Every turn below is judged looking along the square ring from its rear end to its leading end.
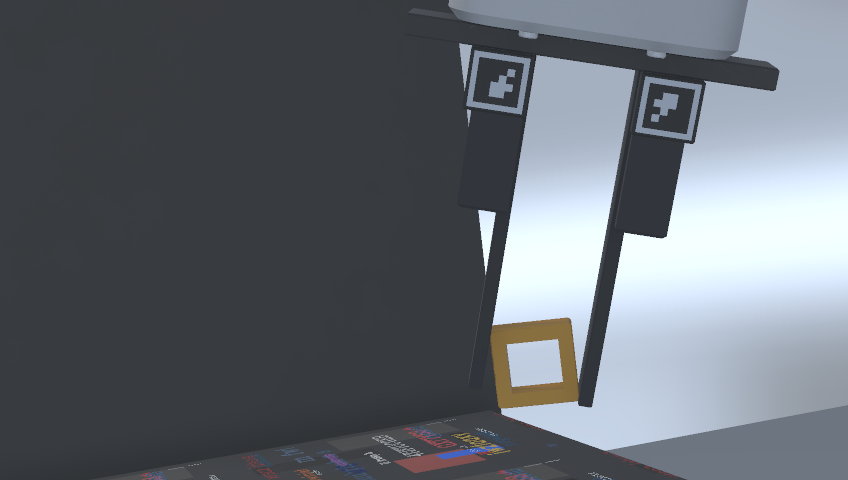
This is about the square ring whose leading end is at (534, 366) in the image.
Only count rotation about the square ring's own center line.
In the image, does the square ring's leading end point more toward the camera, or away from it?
Toward
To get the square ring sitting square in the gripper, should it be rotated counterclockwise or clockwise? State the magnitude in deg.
16° counterclockwise
